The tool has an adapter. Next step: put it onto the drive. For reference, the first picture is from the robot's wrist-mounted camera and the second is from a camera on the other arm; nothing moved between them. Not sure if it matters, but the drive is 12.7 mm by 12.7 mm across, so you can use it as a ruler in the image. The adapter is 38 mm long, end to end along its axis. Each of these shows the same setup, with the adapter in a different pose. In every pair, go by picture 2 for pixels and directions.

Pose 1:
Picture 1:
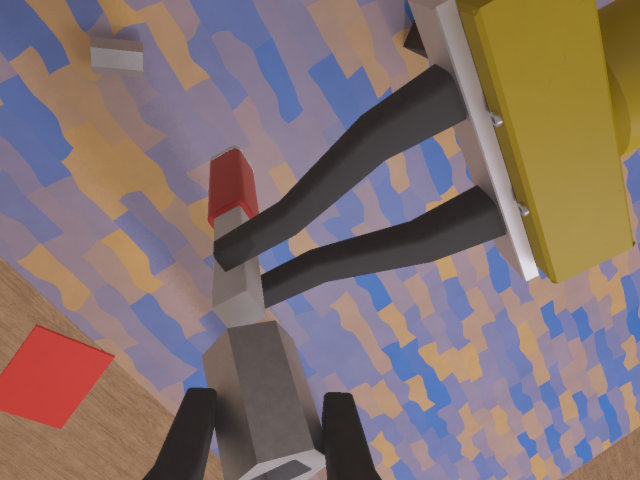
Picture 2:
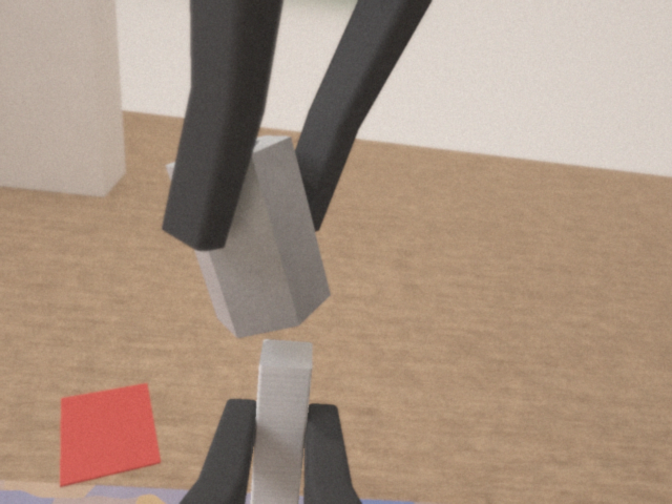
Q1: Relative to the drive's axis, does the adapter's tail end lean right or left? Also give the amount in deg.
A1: 19 degrees left
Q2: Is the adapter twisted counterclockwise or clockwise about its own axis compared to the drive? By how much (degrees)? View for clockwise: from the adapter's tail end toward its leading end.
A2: 2 degrees clockwise
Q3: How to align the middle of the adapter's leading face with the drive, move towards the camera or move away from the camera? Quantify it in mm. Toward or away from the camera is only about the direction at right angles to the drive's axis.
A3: 0.3 mm away
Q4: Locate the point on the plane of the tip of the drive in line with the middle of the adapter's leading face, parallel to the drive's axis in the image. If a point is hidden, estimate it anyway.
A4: (270, 353)
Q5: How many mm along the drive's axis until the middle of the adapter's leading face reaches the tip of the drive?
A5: 12.4 mm

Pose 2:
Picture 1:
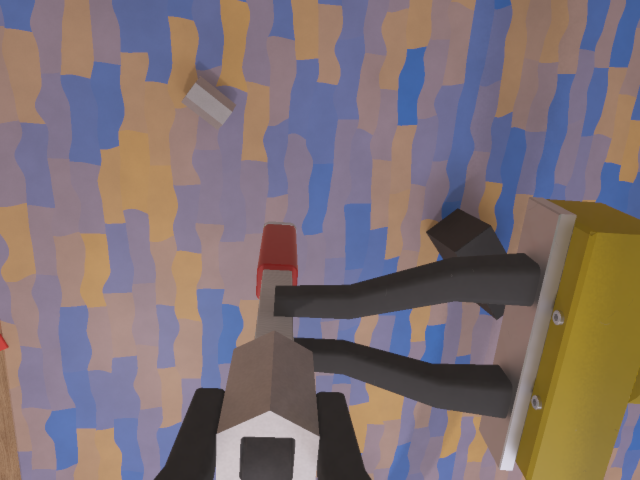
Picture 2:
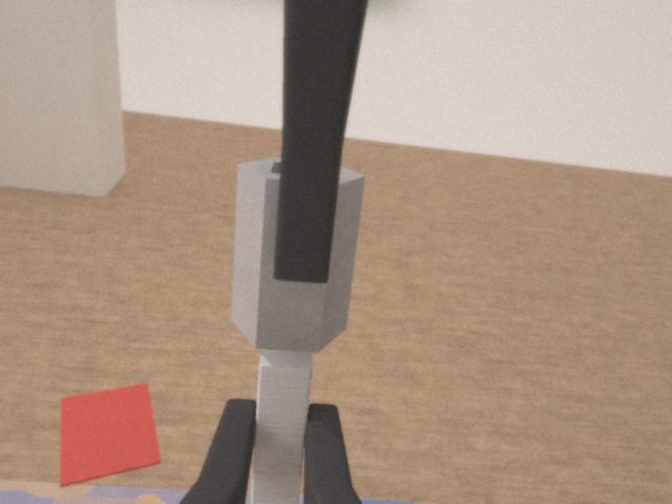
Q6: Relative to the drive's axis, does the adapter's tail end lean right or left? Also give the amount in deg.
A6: 0 degrees
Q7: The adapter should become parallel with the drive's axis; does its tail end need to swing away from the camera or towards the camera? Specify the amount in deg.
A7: 0 degrees
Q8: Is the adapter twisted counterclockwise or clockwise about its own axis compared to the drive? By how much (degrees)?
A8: 0 degrees
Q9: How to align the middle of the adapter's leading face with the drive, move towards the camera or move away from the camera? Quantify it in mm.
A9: 0.0 mm
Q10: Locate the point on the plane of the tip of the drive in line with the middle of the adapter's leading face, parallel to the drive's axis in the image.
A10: (287, 353)
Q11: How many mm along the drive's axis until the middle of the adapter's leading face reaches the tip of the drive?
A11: 7.7 mm

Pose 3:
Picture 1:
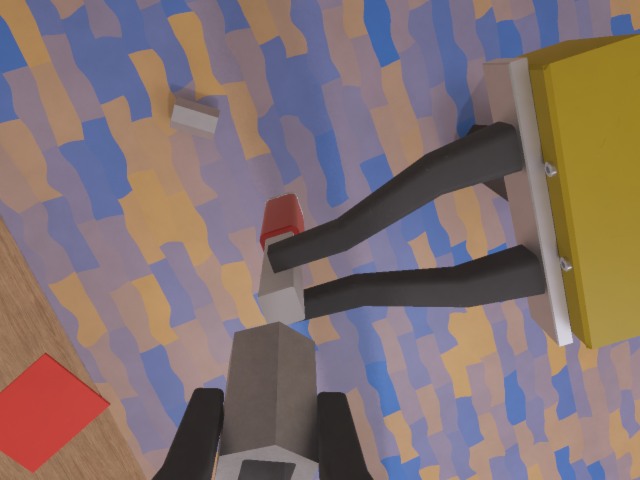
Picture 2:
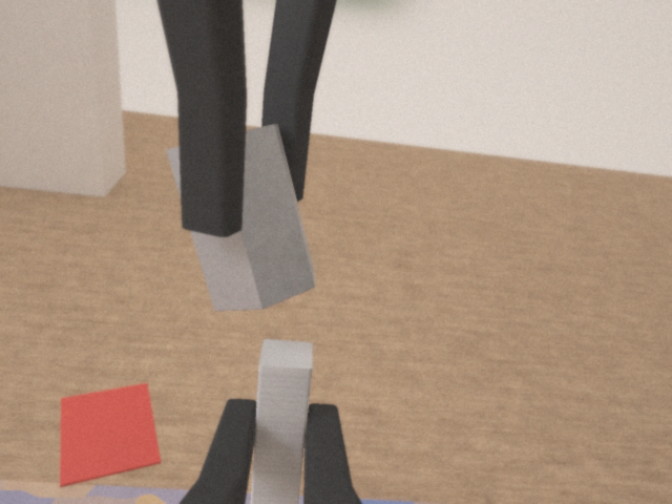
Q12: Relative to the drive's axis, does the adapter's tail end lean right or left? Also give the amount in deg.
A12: 18 degrees left
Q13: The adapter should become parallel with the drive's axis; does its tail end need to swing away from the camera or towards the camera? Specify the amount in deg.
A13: 8 degrees towards
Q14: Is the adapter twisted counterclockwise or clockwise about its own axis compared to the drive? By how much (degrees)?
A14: 29 degrees clockwise
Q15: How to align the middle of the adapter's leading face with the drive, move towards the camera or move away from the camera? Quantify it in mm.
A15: 5.2 mm towards
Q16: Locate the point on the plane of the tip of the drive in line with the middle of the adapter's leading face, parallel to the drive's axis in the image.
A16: (264, 341)
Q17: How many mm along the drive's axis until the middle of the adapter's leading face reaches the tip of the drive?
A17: 14.2 mm

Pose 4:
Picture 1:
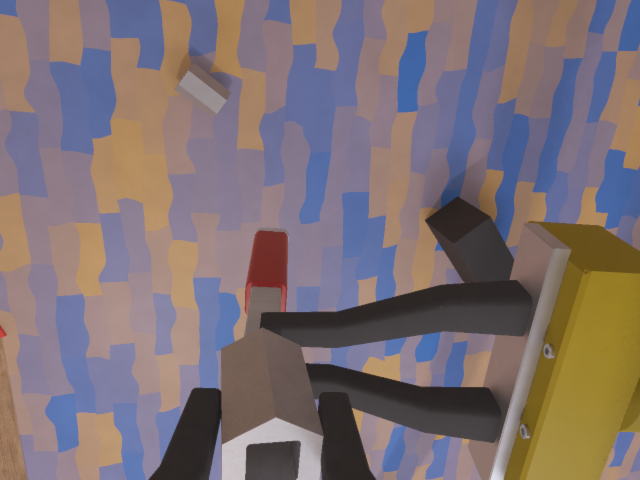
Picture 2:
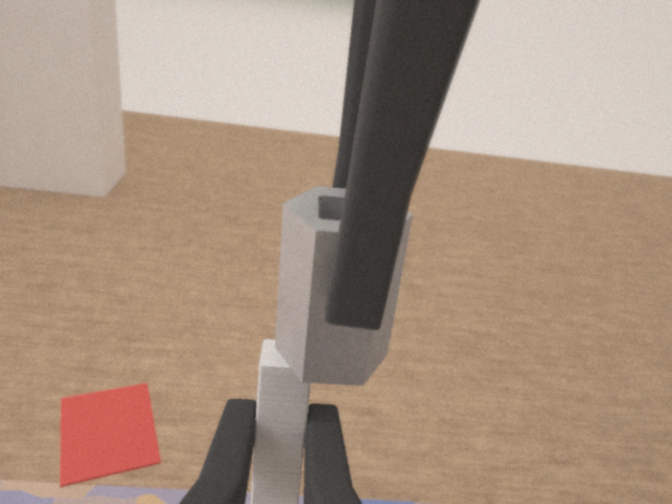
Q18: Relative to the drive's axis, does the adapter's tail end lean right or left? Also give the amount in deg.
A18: 0 degrees
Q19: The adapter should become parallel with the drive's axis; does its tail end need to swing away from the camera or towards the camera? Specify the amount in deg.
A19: 8 degrees away
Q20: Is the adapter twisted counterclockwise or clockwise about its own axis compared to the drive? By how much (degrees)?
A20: 0 degrees
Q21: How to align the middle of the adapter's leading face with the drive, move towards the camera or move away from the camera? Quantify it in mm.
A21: 0.2 mm away
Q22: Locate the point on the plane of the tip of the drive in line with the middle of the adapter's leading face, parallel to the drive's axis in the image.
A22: (330, 357)
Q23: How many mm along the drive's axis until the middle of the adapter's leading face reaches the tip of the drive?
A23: 1.8 mm

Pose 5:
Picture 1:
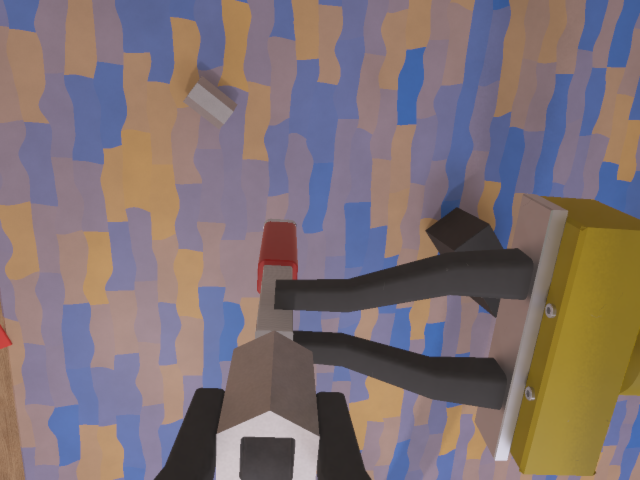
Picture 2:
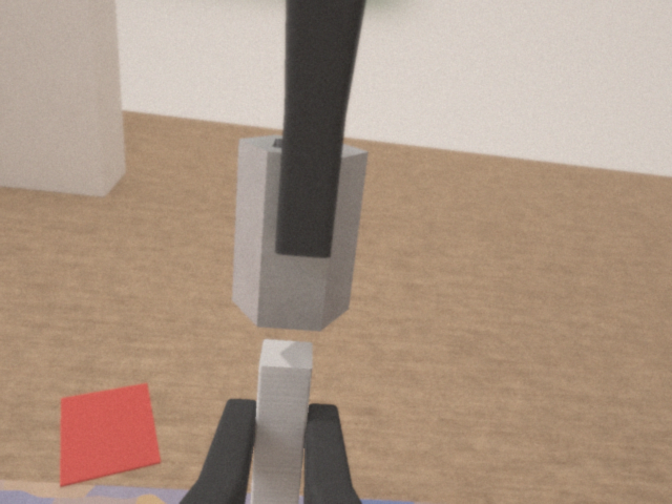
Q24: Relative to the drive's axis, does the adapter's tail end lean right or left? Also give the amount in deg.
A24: 0 degrees
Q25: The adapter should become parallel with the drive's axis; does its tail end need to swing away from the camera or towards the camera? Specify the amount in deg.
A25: 0 degrees
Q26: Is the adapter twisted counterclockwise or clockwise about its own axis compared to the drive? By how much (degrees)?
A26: 0 degrees
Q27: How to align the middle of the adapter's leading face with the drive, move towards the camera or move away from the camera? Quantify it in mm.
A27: 0.0 mm
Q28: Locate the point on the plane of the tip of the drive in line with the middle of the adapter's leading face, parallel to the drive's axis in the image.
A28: (287, 353)
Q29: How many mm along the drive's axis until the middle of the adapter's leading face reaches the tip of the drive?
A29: 13.1 mm
